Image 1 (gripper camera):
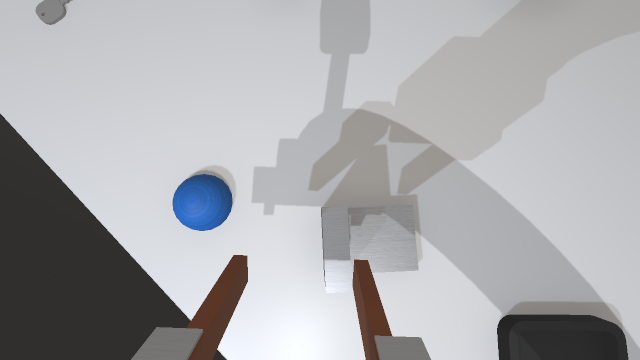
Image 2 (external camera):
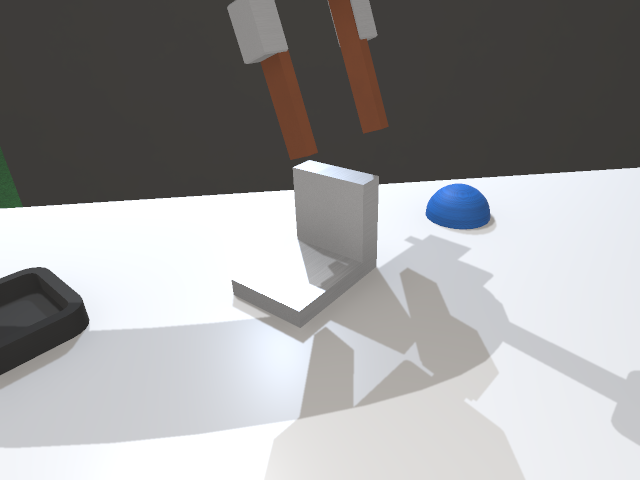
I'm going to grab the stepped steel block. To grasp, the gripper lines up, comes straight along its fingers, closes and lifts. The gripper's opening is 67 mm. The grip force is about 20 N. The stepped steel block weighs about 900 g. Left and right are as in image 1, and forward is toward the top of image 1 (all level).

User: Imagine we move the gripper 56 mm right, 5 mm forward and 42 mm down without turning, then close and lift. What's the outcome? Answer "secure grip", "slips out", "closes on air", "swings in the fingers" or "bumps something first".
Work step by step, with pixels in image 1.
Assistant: Open fingertips: [332, 252] and [417, 255]
Their height above the table: 38 mm
Way in: a finger hits the stepped steel block at [325, 288].
Answer: bumps something first
